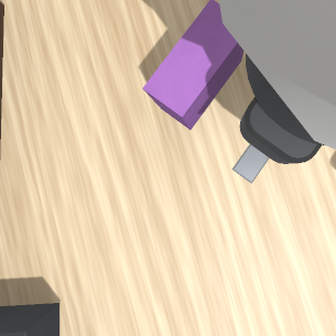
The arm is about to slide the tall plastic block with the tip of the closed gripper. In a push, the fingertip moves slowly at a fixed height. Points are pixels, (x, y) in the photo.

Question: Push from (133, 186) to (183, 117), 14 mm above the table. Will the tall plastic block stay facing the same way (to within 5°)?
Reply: Yes.
